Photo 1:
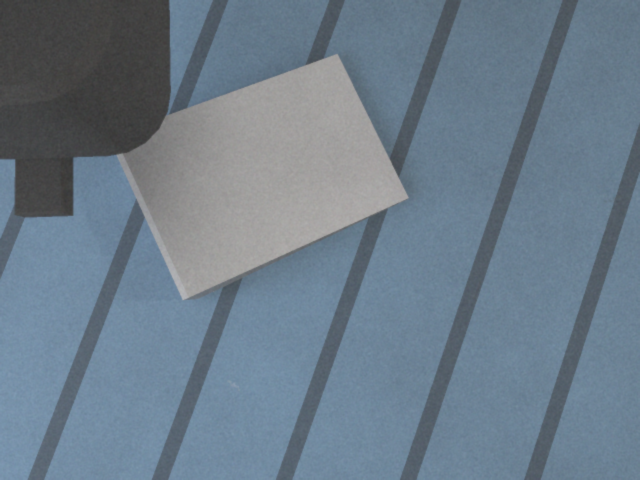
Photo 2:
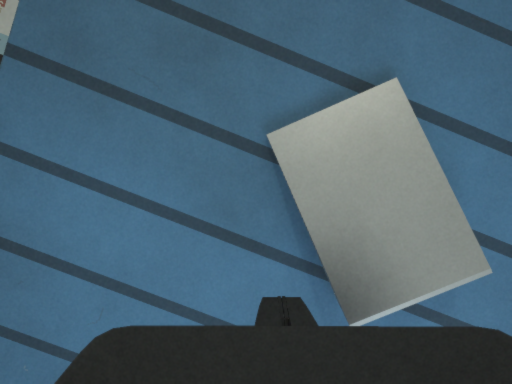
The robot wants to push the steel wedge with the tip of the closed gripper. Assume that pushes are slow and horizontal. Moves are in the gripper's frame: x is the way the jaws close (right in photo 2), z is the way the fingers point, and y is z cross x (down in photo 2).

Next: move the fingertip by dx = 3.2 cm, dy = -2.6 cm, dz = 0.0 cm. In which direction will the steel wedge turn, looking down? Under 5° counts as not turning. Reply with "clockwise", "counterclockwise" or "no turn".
no turn

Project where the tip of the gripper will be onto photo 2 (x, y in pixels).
(360, 244)

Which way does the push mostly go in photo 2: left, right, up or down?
right
